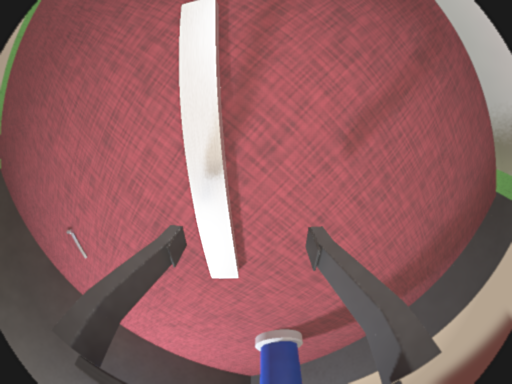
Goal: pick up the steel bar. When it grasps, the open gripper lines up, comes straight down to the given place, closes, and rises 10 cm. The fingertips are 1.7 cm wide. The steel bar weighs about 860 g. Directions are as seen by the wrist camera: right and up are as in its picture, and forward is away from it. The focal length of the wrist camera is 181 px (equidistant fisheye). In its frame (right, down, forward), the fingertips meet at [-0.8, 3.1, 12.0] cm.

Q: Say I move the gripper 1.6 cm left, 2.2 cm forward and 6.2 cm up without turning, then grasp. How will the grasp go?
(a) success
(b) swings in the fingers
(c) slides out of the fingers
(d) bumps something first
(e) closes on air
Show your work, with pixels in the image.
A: Open fingertips: [177, 156] and [279, 153]
Their height above the table: 0.6 cm
Way in: clear.
The fingers overlap it by 0.8 cm from their tips.
Width at the pads: 2.9 cm
Once gripped, the pads press on it head-on.
Weight: about 860 g
Center of mass: [204, 147], 0.6 cm horizontally from the middle of where it's gripped
The pads can hold that.
Answer: a

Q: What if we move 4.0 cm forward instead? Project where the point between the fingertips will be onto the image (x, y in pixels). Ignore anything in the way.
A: [247, 226]

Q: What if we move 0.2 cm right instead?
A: [247, 238]

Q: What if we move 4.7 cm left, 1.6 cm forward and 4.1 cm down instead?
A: [192, 276]
